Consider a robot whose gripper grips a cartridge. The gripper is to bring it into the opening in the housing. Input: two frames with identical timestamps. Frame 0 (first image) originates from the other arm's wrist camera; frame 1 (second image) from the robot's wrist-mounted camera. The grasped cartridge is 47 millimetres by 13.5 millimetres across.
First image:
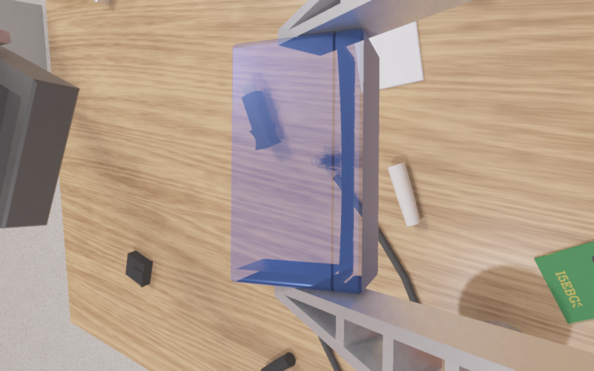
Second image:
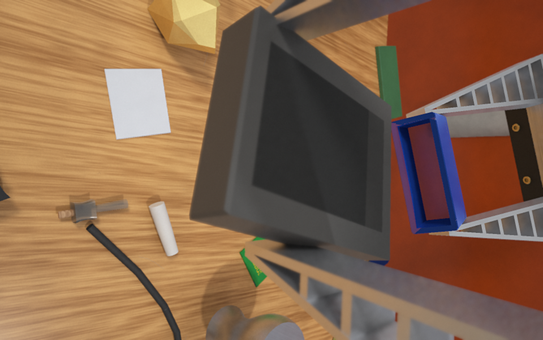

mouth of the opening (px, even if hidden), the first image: (251, 165)
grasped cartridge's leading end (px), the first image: (41, 159)
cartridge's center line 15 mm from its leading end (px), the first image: (19, 142)
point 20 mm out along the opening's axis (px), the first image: (183, 165)
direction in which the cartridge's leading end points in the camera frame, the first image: [0.77, 0.40, -0.49]
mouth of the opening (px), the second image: (422, 174)
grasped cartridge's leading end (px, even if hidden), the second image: (372, 182)
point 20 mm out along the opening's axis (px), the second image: (412, 177)
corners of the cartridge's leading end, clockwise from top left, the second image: (358, 120), (390, 110), (388, 257), (352, 257)
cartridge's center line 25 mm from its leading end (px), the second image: (319, 155)
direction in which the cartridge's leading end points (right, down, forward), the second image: [0.72, 0.30, 0.63]
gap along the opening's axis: 70.9 mm
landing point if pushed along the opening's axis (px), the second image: (423, 168)
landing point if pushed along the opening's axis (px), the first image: (249, 154)
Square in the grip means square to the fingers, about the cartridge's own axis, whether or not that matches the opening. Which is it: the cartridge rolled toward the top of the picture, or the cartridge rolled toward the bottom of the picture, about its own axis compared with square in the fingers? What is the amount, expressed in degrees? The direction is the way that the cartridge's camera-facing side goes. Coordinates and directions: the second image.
12° up
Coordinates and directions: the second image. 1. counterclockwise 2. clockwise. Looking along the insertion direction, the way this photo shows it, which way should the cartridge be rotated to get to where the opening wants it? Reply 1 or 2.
1
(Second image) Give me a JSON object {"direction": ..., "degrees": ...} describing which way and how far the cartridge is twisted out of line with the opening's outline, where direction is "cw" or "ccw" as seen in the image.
{"direction": "cw", "degrees": 2}
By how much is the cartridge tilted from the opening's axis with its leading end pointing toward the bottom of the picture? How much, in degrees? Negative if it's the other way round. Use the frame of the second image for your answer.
20
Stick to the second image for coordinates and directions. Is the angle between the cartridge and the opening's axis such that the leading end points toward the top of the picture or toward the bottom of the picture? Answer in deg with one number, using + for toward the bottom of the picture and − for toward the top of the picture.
20
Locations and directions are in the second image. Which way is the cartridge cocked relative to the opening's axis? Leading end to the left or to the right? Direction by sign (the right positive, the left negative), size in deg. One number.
15
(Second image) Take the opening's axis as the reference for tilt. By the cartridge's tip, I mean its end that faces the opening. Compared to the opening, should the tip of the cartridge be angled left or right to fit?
Left.
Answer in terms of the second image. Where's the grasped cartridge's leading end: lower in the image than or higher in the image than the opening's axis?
higher
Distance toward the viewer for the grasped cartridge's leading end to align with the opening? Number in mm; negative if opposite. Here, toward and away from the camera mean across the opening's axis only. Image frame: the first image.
-0.6
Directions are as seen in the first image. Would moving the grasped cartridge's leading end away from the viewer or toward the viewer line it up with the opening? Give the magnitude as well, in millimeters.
0.6 mm away
